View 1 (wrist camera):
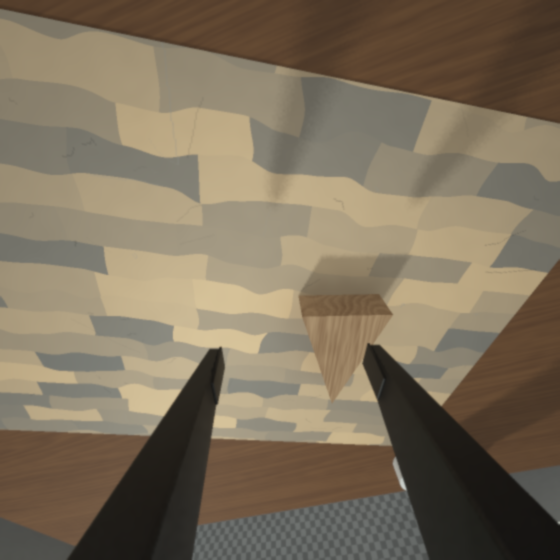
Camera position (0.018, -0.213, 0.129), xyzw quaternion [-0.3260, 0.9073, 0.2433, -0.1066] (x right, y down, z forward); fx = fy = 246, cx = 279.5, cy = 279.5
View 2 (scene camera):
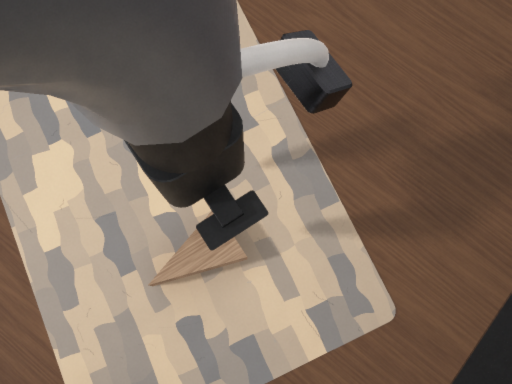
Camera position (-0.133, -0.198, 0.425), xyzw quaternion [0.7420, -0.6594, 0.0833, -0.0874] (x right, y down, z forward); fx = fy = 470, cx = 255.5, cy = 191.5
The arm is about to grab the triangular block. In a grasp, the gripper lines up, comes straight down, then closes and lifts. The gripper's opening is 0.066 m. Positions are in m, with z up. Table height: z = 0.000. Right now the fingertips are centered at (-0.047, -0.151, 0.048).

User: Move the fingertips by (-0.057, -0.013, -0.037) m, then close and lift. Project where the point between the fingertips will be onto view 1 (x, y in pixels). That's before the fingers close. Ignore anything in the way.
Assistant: (366, 337)

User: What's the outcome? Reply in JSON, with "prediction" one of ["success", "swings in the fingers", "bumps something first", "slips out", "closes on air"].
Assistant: {"prediction": "bumps something first"}
